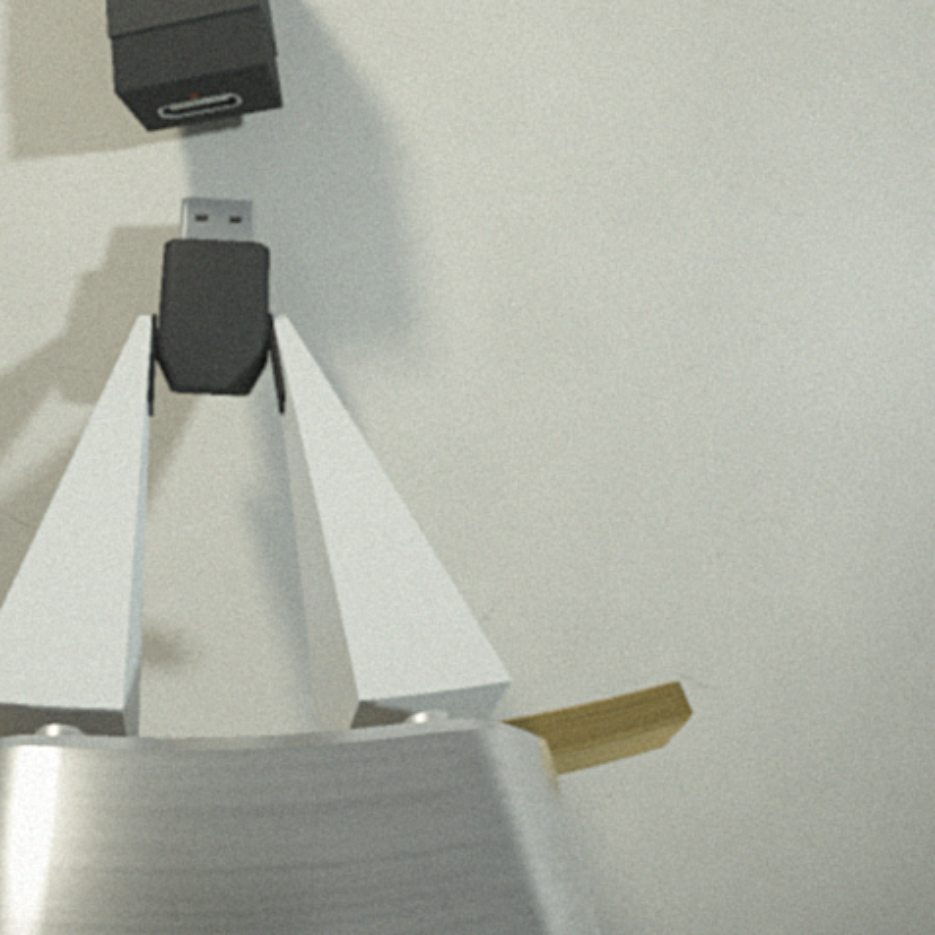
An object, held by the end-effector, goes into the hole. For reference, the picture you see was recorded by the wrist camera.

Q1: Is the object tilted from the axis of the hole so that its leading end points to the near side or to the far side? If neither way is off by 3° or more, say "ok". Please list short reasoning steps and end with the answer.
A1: If it were straight, the object would be seen about 73° from end-on
It's seen about 60° from end-on
Its back end leans 73 - 60 = 13° to the near side, so its leading end points to the far side
Final answer: Far side
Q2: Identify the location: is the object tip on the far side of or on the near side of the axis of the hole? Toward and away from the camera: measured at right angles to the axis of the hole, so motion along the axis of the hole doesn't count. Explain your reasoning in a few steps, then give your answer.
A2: Leading end at [218, 203], hole at [199, 106]
Gap along the axis ≈ 20.7 mm
Pushed straight in, it lands at [208, 112]
Its miss has a component of 7.3 px to the far side
Scale that way ≈ 1.93 px/mm
Offset = 7.3 / 1.93 = 3.8 mm
Final answer: Far side
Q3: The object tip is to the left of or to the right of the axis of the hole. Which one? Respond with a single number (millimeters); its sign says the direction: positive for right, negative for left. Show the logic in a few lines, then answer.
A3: Leading end at [218, 203], hole at [199, 106]
Gap along the axis ≈ 20.7 mm
Pushed straight in, it lands at [208, 112]
Its miss has a component of 8.5 px right
Scale that way ≈ 4.69 px/mm
Offset = 8.5 / 4.69 = 1.8 mm
Final answer: 1.8
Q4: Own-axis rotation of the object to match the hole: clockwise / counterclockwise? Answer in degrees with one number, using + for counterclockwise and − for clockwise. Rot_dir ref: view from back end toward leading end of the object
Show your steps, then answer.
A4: Across its leading end, its midline runs from [181, 201] to [256, 205]
Matched to the hole, that would run from [182, 206] to [255, 200]
So it's rolled about 15° clockwise
Final answer: 15
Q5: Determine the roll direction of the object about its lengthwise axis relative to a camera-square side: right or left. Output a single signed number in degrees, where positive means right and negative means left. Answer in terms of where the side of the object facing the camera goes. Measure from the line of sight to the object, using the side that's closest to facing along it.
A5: 1
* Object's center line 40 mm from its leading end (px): [210, 390]
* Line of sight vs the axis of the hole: 65°
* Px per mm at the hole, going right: 4.7
